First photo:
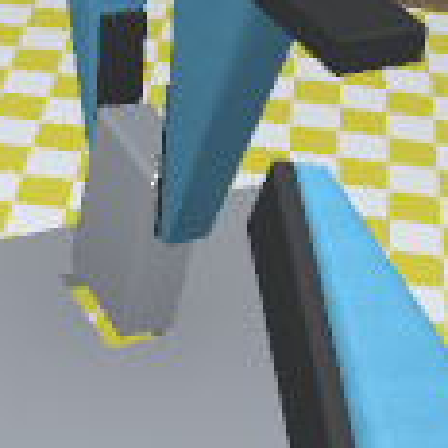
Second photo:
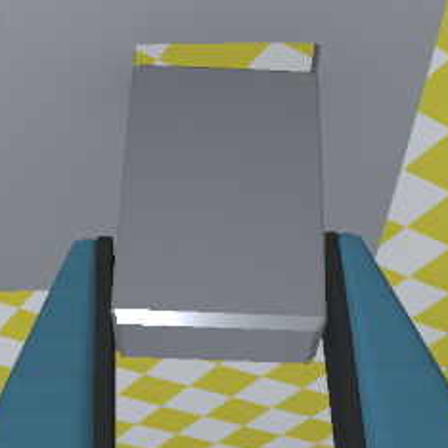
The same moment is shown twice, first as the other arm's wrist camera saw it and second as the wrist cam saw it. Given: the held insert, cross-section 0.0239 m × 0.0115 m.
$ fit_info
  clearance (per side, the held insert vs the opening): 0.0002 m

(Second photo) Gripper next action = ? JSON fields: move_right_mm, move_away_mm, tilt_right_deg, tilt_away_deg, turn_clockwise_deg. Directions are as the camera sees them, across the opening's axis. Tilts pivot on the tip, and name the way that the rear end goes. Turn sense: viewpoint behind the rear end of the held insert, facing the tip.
{"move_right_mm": 0.4, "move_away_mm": -1.4, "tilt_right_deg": 5, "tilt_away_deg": -4, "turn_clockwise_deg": 0}

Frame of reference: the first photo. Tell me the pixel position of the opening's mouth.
(111, 304)

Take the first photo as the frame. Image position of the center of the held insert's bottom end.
(119, 297)

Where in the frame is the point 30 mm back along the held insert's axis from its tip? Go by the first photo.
(146, 170)

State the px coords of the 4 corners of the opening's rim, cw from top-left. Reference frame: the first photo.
(59, 275), (113, 263), (166, 334), (110, 347)

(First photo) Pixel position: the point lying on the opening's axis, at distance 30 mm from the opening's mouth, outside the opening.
(120, 173)

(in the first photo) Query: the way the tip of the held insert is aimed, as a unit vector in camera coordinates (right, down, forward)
[-0.07, 0.76, 0.64]

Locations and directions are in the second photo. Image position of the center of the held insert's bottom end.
(224, 89)

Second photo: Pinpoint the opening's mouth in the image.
(226, 75)

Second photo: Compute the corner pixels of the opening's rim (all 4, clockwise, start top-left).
(133, 44), (321, 43), (311, 104), (136, 106)

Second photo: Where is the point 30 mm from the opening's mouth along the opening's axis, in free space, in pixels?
(240, 260)

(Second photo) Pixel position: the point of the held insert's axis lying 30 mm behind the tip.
(218, 287)

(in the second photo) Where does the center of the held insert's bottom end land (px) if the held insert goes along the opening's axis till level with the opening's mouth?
(223, 82)

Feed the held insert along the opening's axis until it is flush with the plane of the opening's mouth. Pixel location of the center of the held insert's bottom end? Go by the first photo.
(119, 303)

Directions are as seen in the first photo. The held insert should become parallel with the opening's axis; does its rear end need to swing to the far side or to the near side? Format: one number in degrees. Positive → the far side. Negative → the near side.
1.5
